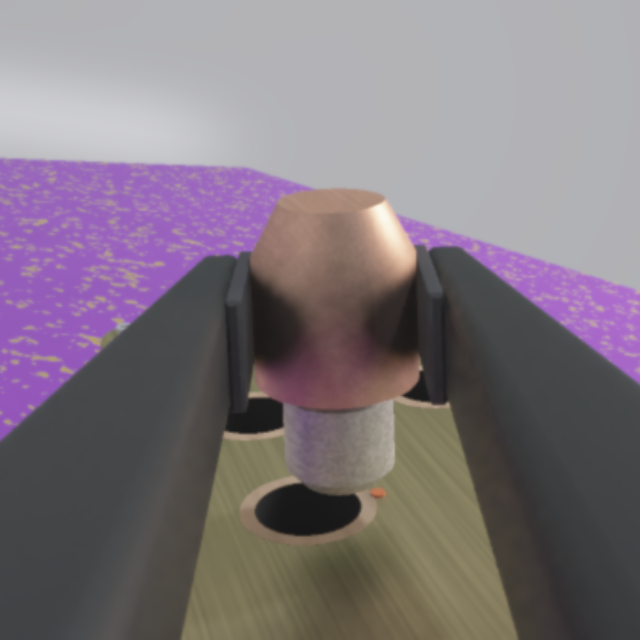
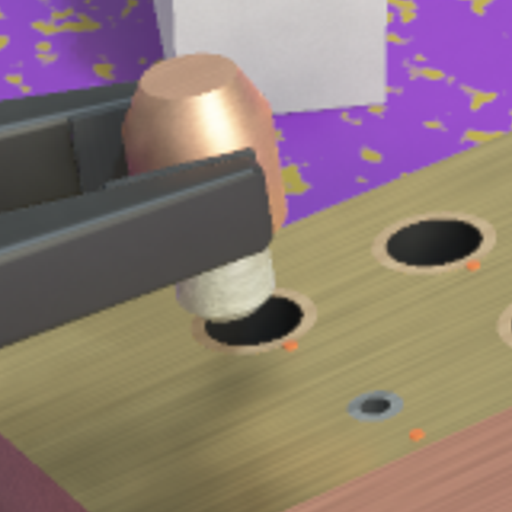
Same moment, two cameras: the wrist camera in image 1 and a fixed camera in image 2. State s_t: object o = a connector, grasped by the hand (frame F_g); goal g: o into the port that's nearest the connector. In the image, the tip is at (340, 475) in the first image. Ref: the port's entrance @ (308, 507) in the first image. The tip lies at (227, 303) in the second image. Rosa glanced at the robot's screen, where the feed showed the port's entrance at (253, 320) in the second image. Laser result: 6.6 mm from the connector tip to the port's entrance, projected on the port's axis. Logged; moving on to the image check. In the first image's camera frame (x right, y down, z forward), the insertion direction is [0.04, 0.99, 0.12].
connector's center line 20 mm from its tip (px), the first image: (335, 330)
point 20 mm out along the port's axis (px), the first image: (302, 367)
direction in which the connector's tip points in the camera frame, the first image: [0.03, 0.99, 0.12]
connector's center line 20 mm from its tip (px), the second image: (207, 183)
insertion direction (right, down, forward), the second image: [0.18, 0.89, 0.42]
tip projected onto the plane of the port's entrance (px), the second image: (234, 341)
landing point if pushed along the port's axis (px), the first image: (342, 522)

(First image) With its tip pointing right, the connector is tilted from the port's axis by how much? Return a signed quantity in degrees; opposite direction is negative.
-0.3

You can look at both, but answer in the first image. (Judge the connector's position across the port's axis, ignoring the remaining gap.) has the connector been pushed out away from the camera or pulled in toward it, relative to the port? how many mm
pulled in toward the camera, 4.3 mm
